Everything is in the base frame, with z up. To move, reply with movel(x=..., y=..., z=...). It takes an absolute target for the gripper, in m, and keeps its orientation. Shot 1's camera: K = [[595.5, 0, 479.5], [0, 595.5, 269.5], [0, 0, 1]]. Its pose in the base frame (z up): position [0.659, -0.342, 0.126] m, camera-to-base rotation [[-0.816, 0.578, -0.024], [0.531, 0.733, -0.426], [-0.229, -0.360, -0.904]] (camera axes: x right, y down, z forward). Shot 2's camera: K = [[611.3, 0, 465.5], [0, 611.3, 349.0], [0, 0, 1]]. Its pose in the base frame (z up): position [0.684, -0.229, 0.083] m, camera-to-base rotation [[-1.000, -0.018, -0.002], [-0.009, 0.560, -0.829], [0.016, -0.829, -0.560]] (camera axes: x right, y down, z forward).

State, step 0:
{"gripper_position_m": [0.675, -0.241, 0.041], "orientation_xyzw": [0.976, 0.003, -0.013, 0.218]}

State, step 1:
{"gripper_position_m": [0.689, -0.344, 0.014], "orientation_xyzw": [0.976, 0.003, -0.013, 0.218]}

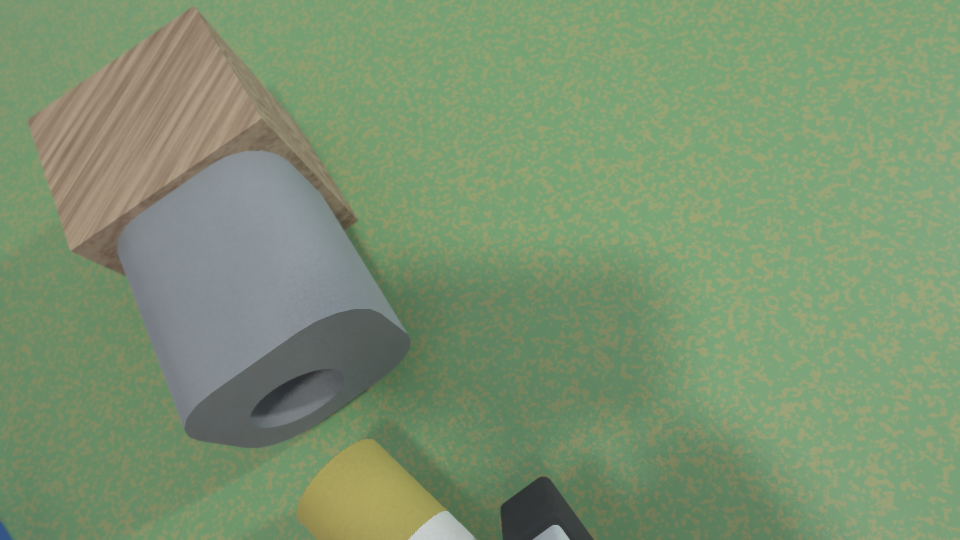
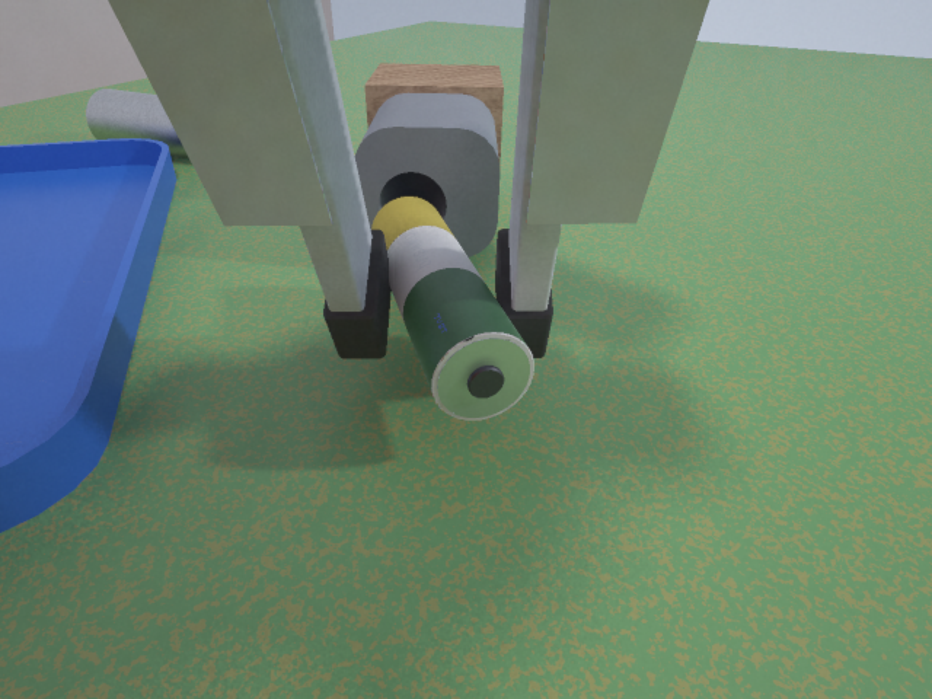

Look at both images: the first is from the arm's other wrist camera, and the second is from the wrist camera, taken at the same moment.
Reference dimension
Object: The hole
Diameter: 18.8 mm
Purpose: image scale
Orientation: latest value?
[0.976, 0.003, -0.013, 0.218]

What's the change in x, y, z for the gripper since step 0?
[0.014, -0.103, -0.027]

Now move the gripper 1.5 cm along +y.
movel(x=0.689, y=-0.329, z=0.014)

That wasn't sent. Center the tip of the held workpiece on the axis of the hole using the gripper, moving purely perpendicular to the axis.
movel(x=0.689, y=-0.344, z=0.014)
